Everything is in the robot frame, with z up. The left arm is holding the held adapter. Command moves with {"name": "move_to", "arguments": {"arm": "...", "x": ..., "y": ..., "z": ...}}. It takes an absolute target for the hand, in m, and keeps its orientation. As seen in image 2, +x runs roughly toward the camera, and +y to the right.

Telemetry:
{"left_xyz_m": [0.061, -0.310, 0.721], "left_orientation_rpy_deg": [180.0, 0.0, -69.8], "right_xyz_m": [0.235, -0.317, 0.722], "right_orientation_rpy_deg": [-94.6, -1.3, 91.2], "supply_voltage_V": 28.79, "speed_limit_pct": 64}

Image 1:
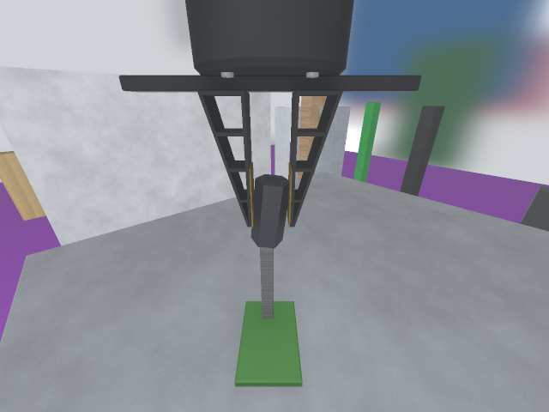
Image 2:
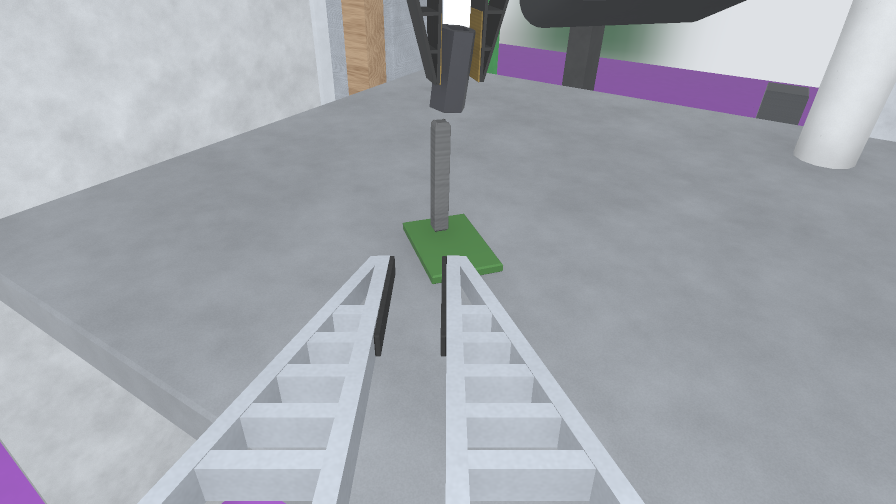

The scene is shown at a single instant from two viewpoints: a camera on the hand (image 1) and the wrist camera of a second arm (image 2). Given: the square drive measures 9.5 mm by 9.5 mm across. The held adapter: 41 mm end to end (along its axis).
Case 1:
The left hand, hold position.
{"name": "move_to", "arguments": {"arm": "left", "x": 0.061, "y": -0.310, "z": 0.721}}
